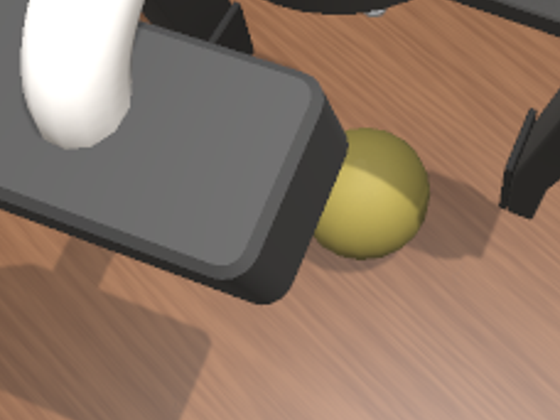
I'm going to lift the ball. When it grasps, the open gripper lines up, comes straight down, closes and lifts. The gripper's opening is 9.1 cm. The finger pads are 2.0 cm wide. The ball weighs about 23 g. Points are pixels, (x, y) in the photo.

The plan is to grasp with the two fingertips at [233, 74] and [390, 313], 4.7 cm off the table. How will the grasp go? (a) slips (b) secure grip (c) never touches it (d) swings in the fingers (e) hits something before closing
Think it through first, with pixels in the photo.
Way in: clear.
Between the pads: nothing. They close 0.7 cm short of it.
Answer: c
